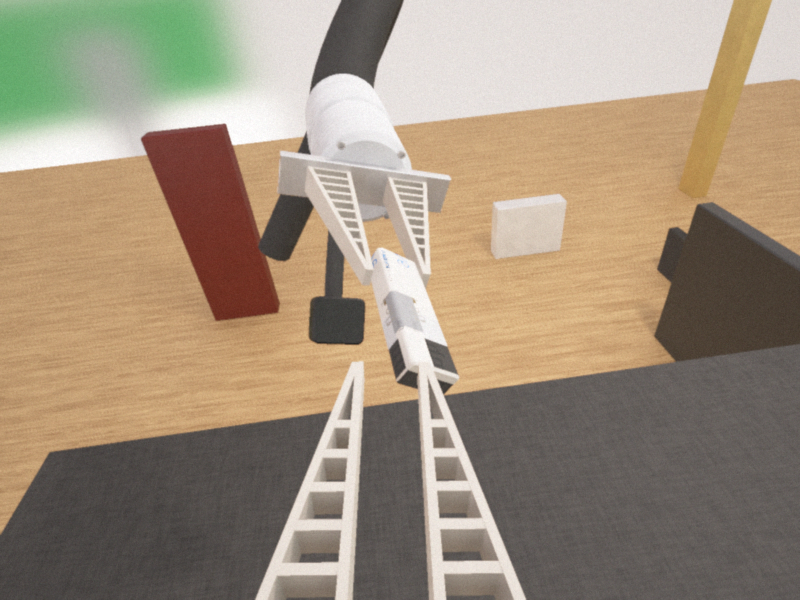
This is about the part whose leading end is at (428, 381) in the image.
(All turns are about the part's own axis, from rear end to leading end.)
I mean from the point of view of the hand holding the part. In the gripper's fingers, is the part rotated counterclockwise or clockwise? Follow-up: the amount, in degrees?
Counterclockwise, 21°
